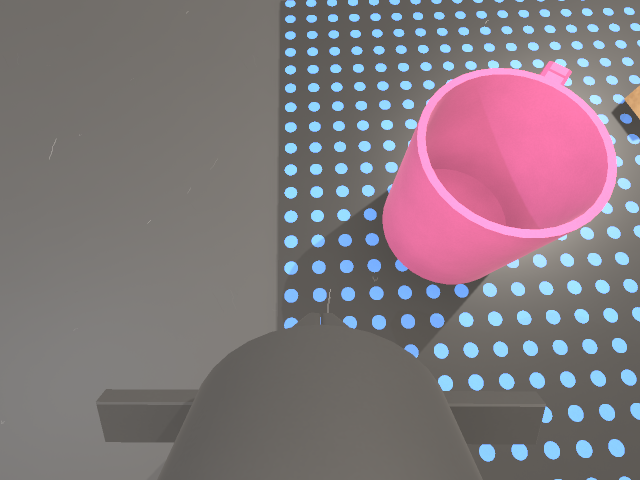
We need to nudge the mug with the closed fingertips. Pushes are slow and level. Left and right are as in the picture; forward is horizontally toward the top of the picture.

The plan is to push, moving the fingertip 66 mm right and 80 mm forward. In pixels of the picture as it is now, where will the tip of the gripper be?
(448, 161)

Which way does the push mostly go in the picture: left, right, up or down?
up

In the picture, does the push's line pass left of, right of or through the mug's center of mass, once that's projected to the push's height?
Left of it

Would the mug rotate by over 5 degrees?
Yes.

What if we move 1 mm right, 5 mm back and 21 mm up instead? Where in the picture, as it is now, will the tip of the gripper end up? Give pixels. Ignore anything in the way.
(323, 328)

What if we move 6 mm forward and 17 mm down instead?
(320, 311)

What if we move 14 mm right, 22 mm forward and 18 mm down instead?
(347, 280)

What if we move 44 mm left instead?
(222, 321)

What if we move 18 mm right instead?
(361, 320)

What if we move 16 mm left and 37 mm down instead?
(290, 327)

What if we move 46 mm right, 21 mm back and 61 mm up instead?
(499, 380)
